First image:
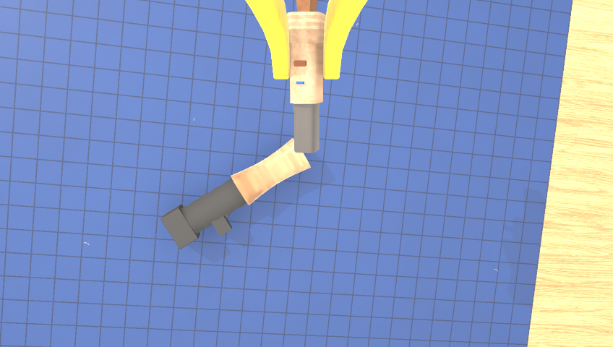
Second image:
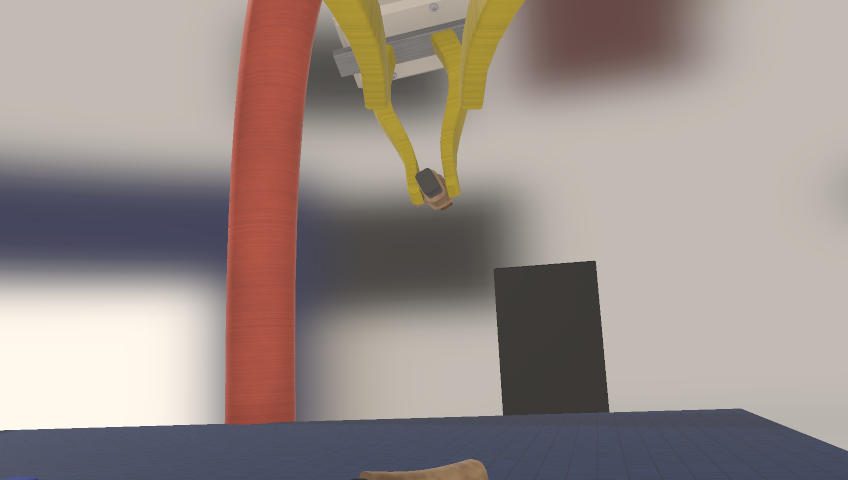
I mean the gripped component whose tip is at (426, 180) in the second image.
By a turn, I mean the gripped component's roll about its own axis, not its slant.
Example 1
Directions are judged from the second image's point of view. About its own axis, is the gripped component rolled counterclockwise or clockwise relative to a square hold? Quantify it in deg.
Counterclockwise, 17 degrees
